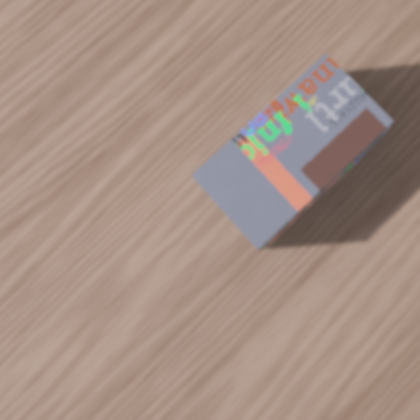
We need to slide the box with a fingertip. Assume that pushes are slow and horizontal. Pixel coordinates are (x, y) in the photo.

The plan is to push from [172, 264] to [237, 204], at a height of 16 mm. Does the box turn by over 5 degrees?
No.
